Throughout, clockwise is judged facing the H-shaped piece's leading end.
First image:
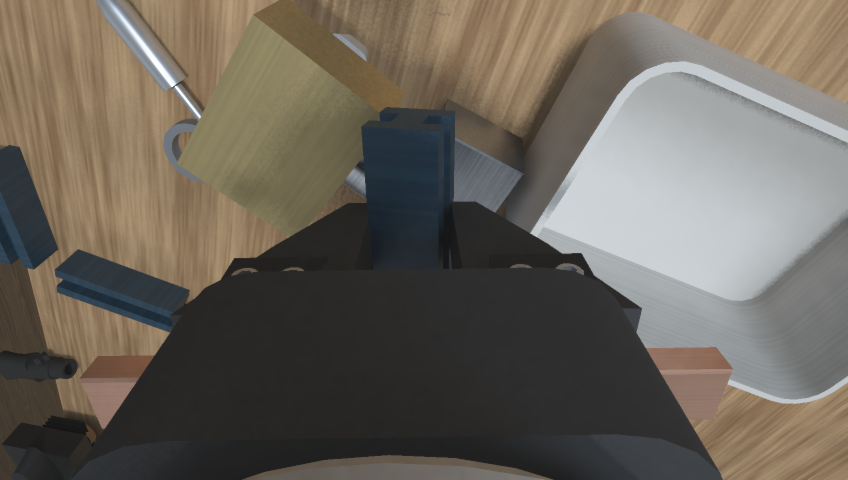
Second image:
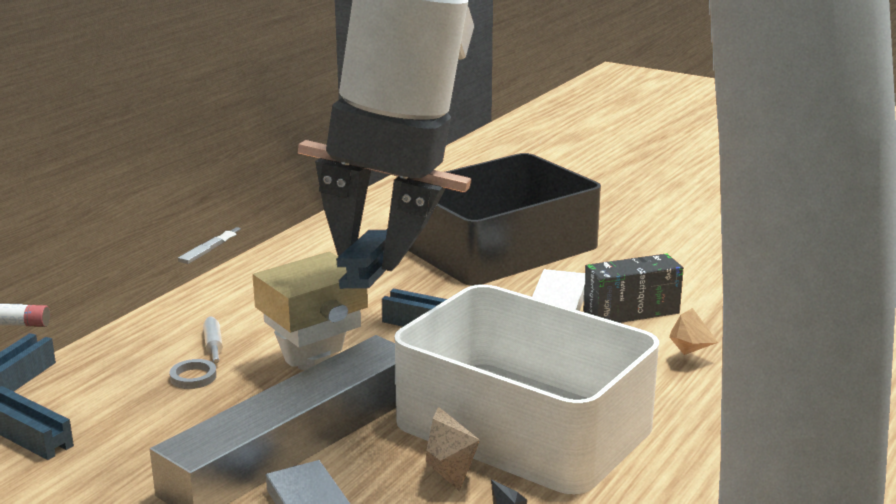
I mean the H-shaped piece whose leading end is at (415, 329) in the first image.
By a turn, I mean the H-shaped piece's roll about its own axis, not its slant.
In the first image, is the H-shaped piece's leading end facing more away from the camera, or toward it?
Away
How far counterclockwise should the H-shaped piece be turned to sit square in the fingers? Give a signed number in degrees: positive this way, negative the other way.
-15
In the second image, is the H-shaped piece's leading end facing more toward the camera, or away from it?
Toward
